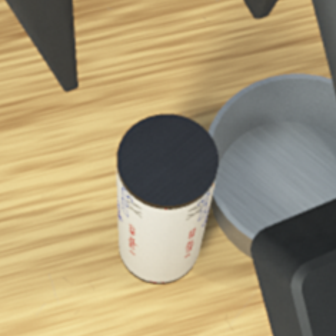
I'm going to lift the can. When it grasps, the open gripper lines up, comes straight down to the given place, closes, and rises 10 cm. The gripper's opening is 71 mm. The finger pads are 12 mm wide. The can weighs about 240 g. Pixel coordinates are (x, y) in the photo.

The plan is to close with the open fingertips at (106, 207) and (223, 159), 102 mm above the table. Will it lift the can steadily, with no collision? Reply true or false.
true
